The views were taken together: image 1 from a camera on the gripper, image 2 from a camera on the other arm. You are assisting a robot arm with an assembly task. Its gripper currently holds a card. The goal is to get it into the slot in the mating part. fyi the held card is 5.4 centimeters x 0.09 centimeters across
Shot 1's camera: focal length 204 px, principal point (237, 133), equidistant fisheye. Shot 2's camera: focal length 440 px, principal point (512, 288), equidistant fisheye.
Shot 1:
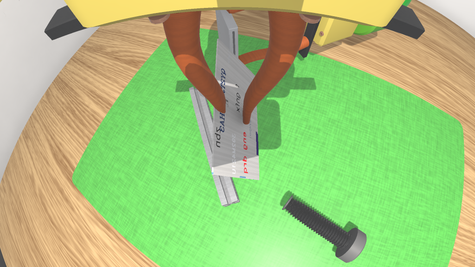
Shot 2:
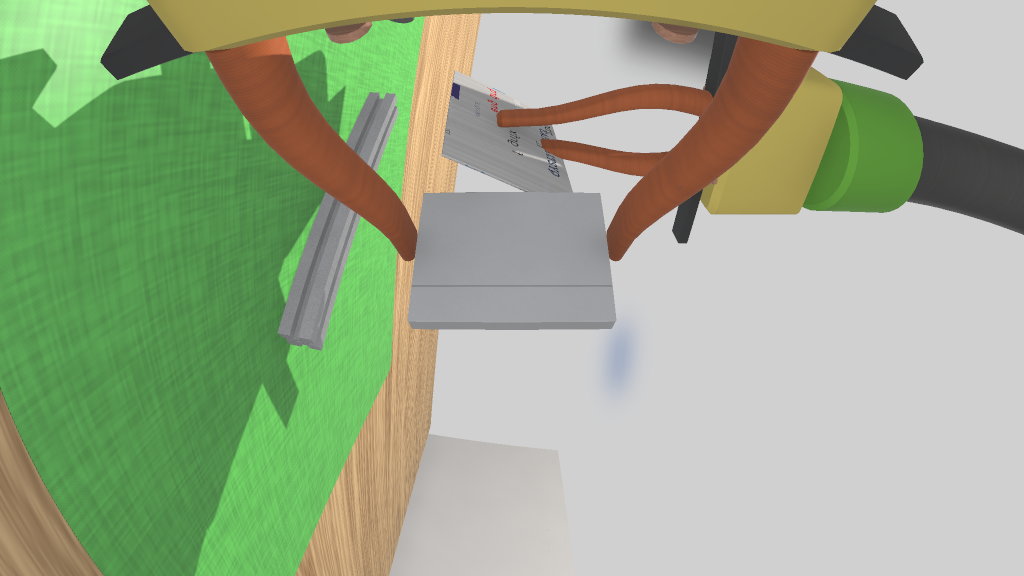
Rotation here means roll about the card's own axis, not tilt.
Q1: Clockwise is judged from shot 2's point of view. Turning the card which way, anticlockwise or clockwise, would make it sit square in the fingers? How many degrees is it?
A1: 31.3° anticlockwise
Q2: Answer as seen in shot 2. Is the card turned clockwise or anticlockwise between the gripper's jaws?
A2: Clockwise
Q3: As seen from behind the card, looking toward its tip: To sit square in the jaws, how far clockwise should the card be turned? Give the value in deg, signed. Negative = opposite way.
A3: 31.3
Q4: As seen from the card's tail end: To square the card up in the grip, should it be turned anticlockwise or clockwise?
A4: Clockwise
